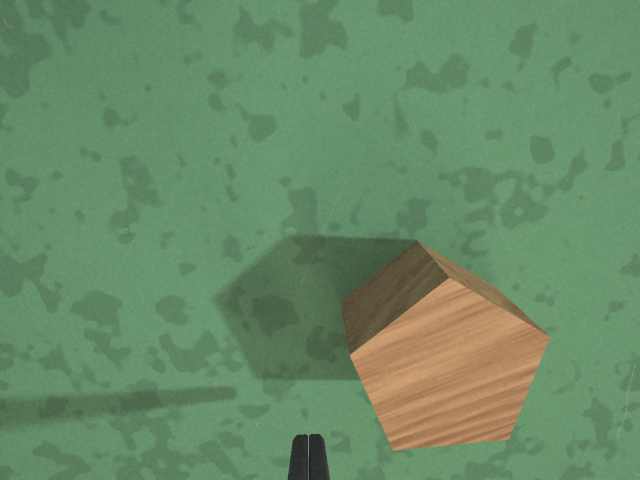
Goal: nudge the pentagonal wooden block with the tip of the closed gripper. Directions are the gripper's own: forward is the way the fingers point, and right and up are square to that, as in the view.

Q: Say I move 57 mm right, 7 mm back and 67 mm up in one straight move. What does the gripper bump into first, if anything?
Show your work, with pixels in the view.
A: Path of the gripper's tip: (308, 439) to (598, 204)
Height above the table: 20 mm to 37 mm
After 19 mm, a finger hits the pentagonal wooden block at (377, 410).
Answer: The pentagonal wooden block

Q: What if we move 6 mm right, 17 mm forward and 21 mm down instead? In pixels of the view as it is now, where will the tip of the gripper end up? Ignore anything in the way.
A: (327, 446)
